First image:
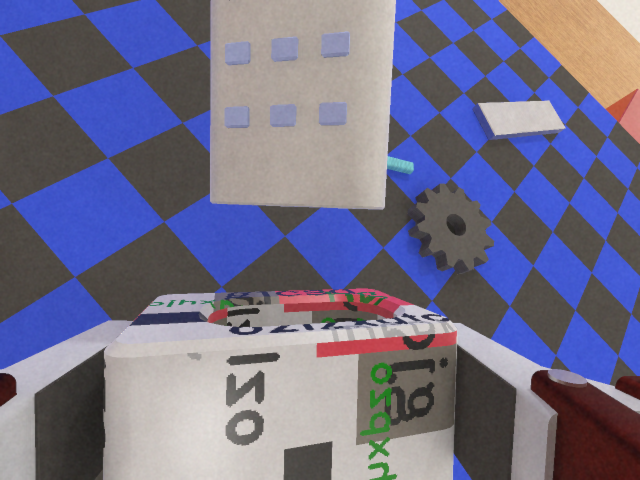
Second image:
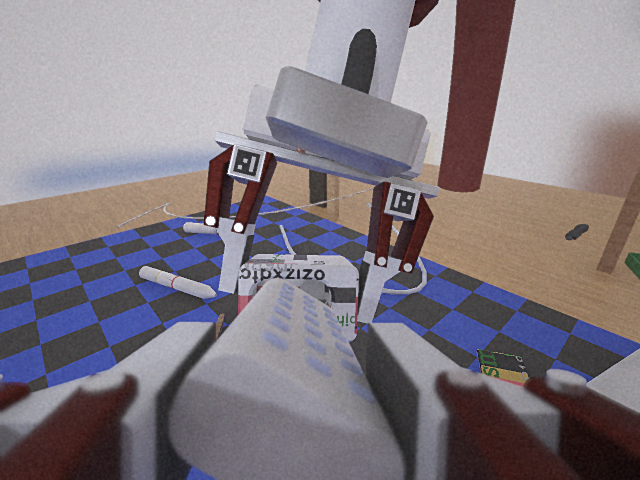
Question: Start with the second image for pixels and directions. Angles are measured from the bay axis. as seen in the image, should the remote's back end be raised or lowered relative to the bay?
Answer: it should be lowered.
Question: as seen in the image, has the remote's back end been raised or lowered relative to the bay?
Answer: it's been raised.
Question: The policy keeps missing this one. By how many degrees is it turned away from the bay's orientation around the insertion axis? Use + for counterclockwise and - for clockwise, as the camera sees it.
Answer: -30°
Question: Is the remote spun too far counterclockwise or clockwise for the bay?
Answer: Clockwise
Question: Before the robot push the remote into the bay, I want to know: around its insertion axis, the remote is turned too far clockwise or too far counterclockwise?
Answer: Too far clockwise
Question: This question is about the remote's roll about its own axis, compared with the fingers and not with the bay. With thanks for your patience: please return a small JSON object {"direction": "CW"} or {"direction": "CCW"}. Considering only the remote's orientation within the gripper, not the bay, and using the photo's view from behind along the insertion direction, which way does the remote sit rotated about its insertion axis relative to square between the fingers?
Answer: {"direction": "CW"}
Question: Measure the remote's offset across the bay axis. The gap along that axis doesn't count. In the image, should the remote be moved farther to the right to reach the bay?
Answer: No
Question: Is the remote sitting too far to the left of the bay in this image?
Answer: No
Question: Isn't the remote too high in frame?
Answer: Yes
